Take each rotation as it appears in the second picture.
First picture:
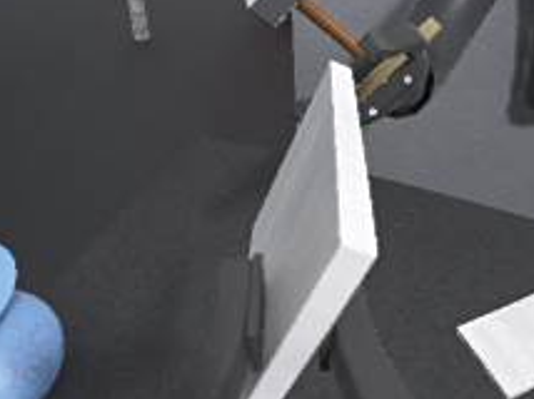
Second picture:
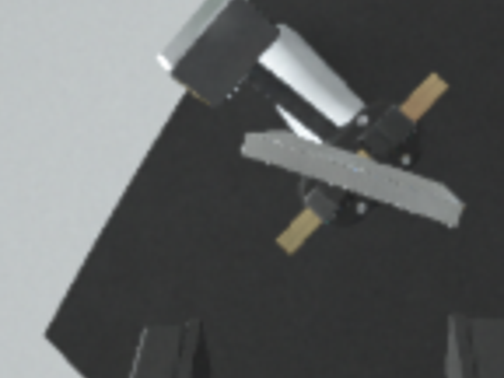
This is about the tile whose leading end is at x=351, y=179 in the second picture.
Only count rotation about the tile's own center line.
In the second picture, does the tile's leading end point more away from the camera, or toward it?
Toward

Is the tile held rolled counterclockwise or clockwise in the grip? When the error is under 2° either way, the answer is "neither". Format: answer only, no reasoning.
Counterclockwise

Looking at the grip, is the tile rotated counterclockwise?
Yes
